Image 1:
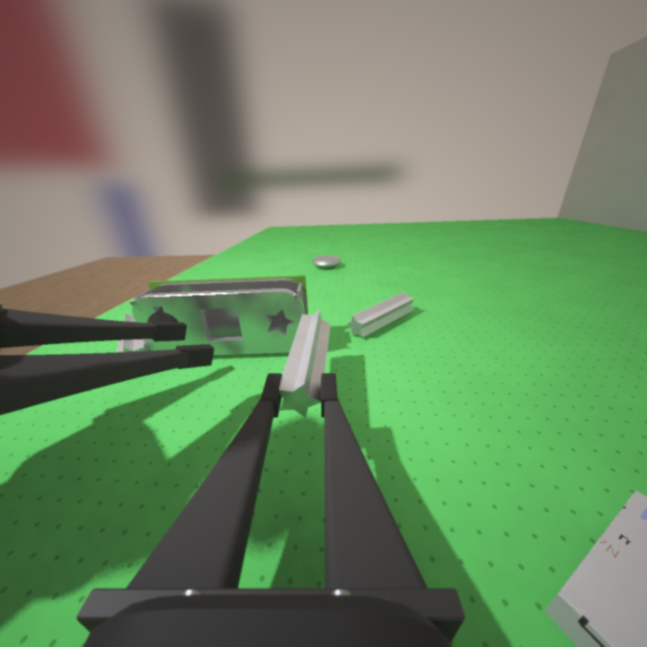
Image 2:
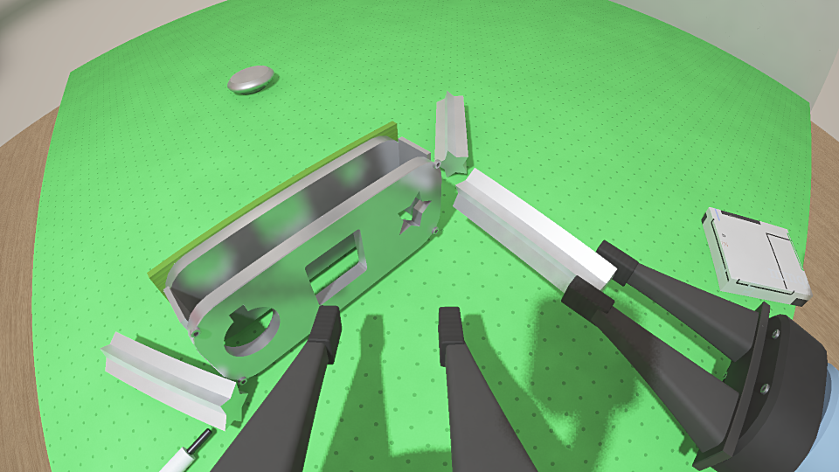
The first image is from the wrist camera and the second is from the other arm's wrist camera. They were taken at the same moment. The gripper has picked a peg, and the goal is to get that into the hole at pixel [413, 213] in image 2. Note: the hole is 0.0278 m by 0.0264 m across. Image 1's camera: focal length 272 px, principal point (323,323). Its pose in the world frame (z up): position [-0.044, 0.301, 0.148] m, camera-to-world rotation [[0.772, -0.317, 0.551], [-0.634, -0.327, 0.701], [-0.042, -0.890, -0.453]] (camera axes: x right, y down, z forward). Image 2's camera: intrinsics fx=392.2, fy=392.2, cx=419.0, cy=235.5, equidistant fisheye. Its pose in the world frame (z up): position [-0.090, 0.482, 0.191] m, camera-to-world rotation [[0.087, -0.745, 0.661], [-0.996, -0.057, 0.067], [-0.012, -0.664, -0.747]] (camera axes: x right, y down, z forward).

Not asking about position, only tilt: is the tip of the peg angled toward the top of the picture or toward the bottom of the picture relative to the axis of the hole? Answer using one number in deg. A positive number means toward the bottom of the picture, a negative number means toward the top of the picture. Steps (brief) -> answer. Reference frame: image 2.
Tip at (467,188)
50 mm back along its center line: (535,237)
If it were straight, that would be at (539,232)
The difference has a component of 6.5 px toward the bottom of the picture
At about 1.9 px/mm, that's 6.5 / 1.9 = 3.4 mm
Its rear end leans asin(3.4 / 50) = 4° that way, so its tip points toward the top of the picture
Answer: -4
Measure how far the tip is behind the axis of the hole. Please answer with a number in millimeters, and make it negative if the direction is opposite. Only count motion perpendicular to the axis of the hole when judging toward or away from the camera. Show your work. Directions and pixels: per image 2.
Image 2: tip at (467,188), hole at (413,213)
Image 1: tip at (315,322), hole at (279,322)
Let g be the gap along the axis, d the offset away from image 2's camera, and s the offset downward in image 2
s ≈ -28.3 mm
In image 2 it looks 16.8 mm out along the axis: 0.86 g + 0.51 d + 0.04 s = 16.8
In image 1 it looks 29.2 mm across the axis (right is positive): 0.88 d - 0.48 s = 29.2
Solving: g = 10.3 mm, d = 17.7 mm
Answer: 17.7
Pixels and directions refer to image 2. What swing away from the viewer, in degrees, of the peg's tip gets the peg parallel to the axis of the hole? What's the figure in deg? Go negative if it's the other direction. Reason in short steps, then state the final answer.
If it were straight, the peg would be seen about 64° from end-on
It's seen about 62° from end-on
Its rear end leans 64 - 62 = 2° toward the viewer, so its tip points away from the viewer
Answer: -2
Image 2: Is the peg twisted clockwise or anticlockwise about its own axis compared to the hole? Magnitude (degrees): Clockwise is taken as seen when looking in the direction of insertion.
clockwise, 2°
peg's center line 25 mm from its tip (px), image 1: (311,337)
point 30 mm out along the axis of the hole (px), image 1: (274,339)
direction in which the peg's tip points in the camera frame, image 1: [0.08, -0.47, 0.88]
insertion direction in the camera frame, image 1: [0.00, -0.45, 0.89]
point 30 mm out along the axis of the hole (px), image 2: (455,242)
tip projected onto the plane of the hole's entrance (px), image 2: (453,180)
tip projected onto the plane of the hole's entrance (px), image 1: (315,317)
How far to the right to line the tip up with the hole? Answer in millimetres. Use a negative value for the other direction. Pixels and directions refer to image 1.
-31.0
